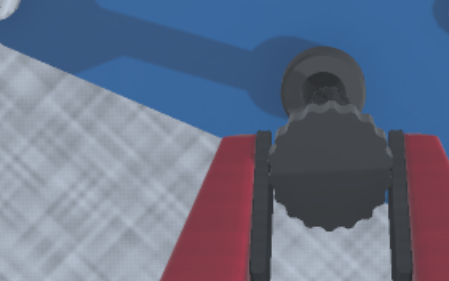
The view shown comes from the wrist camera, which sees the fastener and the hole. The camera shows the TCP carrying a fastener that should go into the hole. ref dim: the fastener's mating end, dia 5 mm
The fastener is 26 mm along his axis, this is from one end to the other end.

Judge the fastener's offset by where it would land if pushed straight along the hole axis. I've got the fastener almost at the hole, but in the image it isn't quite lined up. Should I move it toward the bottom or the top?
top

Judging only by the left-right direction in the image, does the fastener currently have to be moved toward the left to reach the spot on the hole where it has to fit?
Yes
